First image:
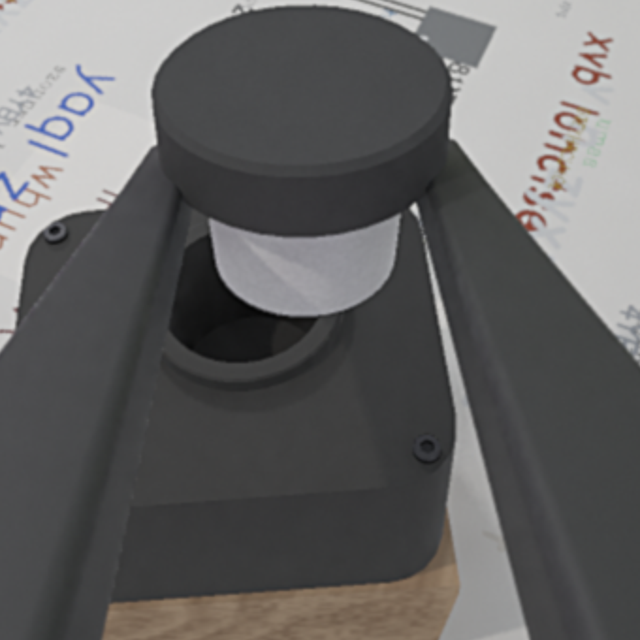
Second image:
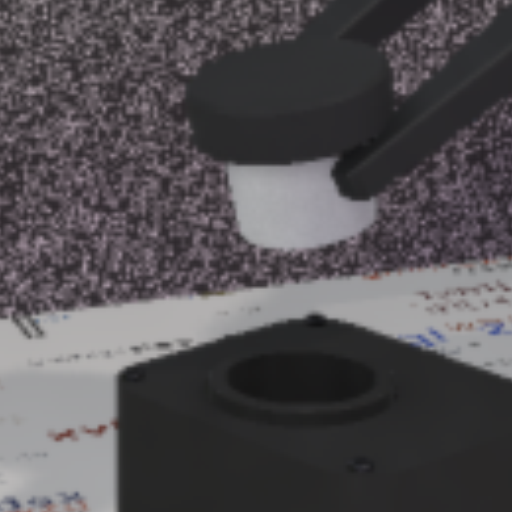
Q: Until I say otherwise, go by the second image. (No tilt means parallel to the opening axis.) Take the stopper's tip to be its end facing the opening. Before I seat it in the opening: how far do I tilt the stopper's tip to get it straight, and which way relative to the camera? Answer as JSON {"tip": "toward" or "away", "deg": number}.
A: {"tip": "toward", "deg": 5}
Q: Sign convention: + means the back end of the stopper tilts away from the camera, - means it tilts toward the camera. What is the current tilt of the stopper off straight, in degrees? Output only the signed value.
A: -5
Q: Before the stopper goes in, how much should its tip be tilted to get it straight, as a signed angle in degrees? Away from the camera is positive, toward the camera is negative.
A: -5°
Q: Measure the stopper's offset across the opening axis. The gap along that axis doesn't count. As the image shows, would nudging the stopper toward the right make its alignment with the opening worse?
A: Yes
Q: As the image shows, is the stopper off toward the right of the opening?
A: Yes
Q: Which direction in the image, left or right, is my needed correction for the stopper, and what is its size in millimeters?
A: Left, 1.0 mm
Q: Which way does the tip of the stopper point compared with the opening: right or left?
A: Right
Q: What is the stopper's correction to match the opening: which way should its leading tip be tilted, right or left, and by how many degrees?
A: Left, 8 degrees
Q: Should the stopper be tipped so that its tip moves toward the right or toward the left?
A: Its tip should move toward the left.
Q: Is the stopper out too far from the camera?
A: Yes
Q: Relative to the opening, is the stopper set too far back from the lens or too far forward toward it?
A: Too far back from the lens, 16.2 mm.
